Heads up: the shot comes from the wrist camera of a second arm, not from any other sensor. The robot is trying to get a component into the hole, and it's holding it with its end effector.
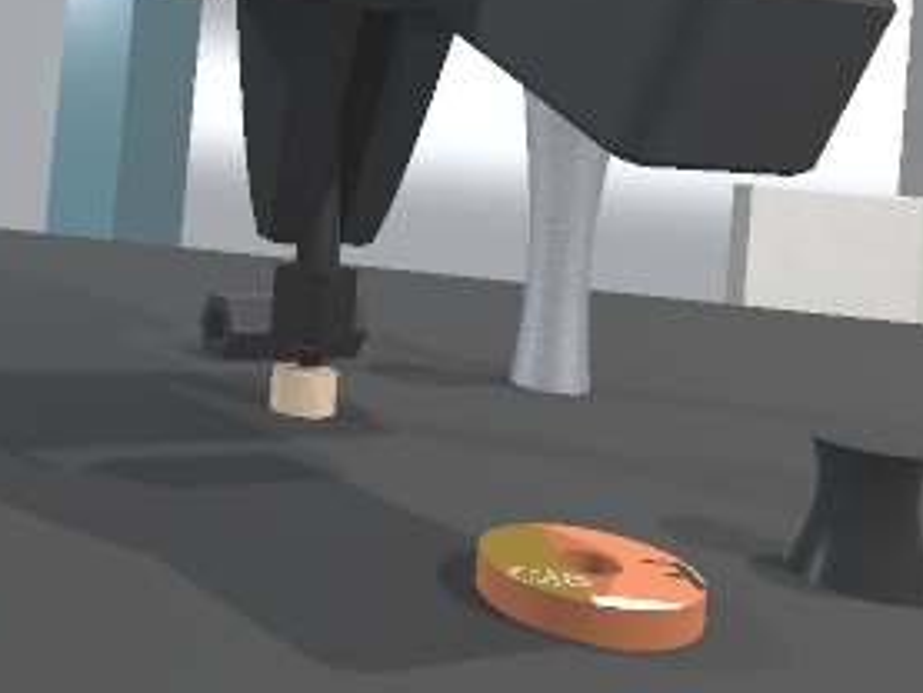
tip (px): (310, 365)
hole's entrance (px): (305, 369)
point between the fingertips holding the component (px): (314, 242)
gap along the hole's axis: 1.1 mm
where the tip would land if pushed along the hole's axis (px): (309, 371)
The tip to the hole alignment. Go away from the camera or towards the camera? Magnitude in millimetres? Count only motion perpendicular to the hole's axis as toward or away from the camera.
Hard to tell from this view: probably between 0.0 mm and 13.0 mm away. I'd look again from closer, or from another side.
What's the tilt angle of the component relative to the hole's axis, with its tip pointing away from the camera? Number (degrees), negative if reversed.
0.7
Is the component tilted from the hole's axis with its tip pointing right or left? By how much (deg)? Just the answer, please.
right, 1.2°
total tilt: 1.4°
